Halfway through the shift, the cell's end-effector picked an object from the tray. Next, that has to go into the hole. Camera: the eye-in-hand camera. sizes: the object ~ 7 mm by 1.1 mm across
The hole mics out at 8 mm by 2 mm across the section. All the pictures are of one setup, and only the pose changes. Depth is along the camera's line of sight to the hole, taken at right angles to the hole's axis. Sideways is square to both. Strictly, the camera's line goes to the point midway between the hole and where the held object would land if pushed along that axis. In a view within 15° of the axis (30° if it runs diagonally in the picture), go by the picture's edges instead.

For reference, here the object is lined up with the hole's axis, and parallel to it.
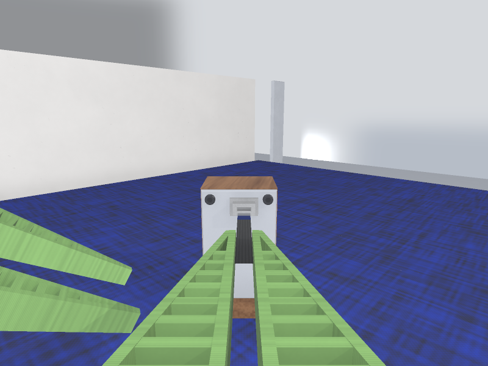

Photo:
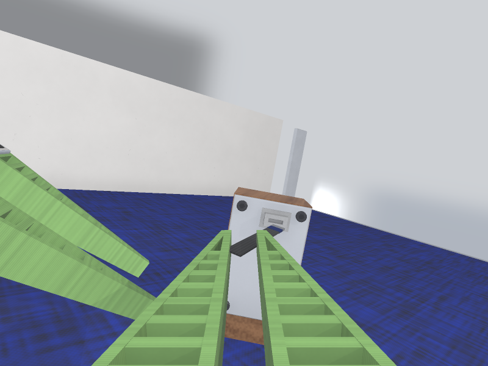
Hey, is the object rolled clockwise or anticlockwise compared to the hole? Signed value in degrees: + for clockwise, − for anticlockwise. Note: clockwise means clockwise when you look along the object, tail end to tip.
+4

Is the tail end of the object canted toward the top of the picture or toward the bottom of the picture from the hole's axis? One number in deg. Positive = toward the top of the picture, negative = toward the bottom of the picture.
+2

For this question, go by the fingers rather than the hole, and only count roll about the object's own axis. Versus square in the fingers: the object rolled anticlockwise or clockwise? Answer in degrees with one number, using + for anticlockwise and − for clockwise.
-15
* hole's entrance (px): [275, 221]
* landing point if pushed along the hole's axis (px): [278, 225]
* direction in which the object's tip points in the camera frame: [0.40, -0.04, 0.91]

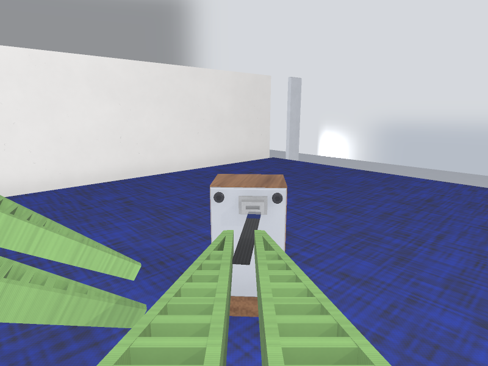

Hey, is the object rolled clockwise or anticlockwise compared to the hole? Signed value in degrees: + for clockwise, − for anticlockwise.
0

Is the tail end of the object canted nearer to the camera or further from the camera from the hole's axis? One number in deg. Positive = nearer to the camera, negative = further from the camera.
-1

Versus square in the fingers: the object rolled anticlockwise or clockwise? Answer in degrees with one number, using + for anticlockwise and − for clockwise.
0
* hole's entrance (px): [252, 208]
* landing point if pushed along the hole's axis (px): [255, 208]
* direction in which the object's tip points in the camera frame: [0.13, -0.24, 0.96]

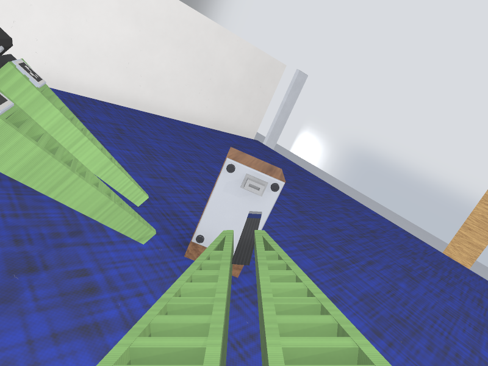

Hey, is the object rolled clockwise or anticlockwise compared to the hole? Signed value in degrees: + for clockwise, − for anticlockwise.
-23

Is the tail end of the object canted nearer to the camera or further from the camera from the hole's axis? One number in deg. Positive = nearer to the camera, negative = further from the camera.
+3

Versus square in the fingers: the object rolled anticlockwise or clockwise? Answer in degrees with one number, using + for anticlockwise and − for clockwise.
-1
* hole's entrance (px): [254, 187]
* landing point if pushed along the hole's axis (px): [255, 185]
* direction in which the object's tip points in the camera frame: [0.14, -0.24, 0.96]

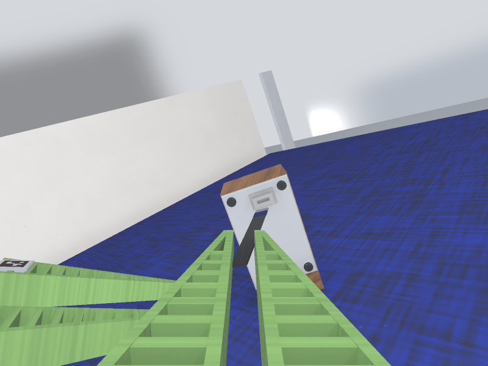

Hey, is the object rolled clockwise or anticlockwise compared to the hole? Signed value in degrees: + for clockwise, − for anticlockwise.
0

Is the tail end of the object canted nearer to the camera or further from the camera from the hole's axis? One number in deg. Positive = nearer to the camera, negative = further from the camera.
-2

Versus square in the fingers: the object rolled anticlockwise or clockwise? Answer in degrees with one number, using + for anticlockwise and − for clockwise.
+19
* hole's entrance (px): [263, 200]
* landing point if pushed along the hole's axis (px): [259, 196]
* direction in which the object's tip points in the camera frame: [0.21, -0.29, 0.94]

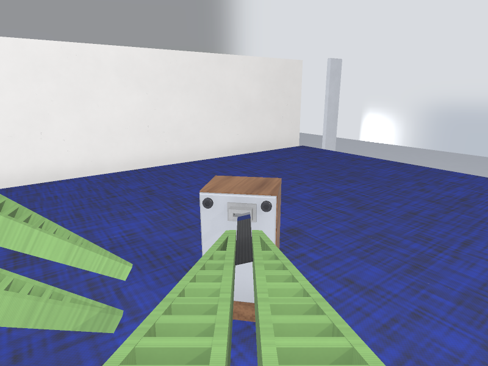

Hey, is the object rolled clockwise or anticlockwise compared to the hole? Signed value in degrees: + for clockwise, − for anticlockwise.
-13

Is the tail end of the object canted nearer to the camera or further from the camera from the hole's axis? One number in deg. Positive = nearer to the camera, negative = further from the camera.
+7

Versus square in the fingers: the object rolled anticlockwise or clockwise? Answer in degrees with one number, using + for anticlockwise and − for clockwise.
+13
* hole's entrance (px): [240, 215]
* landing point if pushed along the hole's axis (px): [244, 212]
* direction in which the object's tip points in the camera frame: [0.00, -0.22, 0.98]

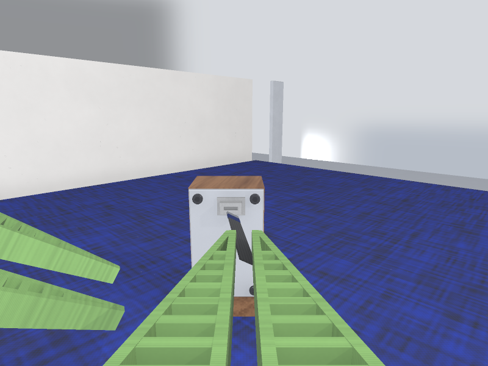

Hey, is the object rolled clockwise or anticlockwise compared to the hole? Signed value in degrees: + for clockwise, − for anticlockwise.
+28

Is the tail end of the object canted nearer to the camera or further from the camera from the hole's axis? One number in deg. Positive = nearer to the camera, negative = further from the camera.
+1

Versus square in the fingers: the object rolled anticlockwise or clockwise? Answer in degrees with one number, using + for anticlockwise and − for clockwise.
-28
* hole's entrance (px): [230, 208]
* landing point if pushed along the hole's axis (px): [233, 208]
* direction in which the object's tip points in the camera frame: [-0.14, -0.21, 0.97]

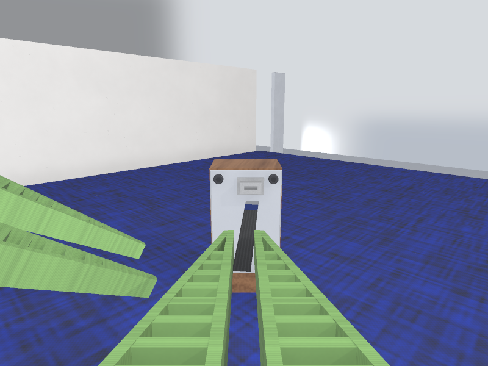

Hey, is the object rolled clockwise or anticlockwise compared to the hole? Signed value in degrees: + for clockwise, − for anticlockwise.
0

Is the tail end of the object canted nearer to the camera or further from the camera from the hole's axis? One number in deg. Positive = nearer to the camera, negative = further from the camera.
-9

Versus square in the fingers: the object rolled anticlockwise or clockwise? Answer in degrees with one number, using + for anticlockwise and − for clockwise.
0
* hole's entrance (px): [250, 188]
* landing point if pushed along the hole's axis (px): [251, 191]
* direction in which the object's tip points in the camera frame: [0.09, -0.39, 0.91]
